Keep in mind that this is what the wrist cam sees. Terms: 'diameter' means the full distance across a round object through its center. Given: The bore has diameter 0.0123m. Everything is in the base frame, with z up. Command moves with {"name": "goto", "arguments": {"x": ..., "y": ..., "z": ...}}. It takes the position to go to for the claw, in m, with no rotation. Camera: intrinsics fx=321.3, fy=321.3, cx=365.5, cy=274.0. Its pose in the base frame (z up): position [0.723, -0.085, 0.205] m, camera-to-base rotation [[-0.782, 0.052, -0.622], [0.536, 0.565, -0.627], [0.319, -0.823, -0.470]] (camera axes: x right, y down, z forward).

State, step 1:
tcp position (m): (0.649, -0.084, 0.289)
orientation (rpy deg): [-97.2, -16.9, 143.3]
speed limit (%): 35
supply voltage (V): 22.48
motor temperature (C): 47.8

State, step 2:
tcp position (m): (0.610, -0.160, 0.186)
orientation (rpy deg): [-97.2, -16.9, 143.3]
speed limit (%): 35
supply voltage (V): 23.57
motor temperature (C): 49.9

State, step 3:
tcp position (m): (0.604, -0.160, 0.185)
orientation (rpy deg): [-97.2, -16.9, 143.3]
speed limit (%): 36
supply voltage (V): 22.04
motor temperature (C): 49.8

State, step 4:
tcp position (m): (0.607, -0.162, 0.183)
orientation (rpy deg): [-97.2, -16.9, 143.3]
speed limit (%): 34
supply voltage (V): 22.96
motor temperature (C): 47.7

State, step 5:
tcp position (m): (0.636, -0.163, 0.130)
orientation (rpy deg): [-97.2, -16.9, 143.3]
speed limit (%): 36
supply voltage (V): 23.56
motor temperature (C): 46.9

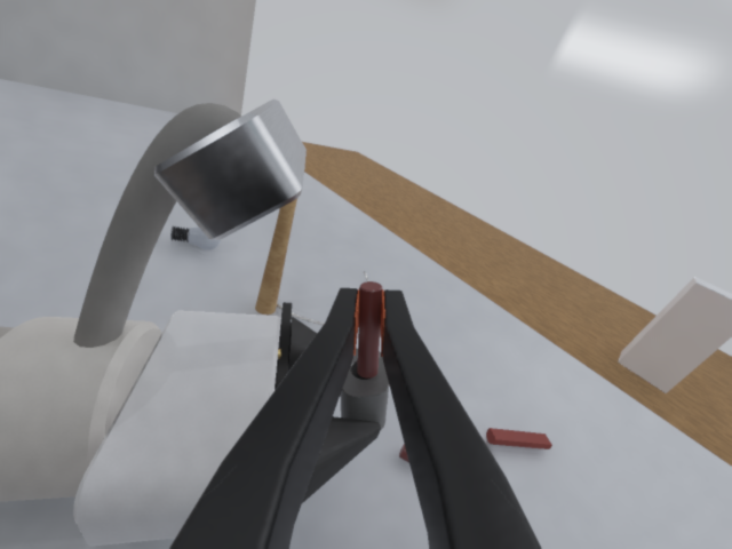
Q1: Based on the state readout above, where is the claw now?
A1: (0.636, -0.163, 0.130)
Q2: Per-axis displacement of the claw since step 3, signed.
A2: (0.032, -0.003, -0.055)
